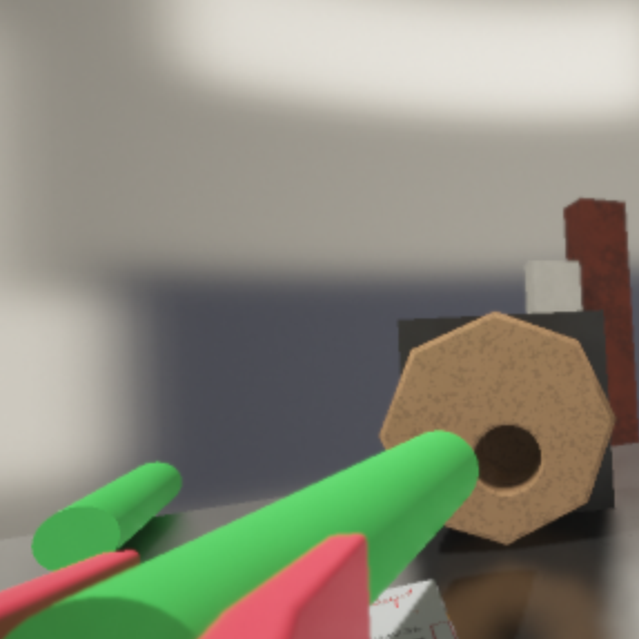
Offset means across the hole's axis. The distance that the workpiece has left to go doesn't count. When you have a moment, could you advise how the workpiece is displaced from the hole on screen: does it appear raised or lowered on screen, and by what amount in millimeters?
Raised, 2.2 mm
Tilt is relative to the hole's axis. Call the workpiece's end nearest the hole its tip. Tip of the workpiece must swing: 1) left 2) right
1
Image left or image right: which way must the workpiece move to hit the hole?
Image right
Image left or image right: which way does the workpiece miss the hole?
Image left
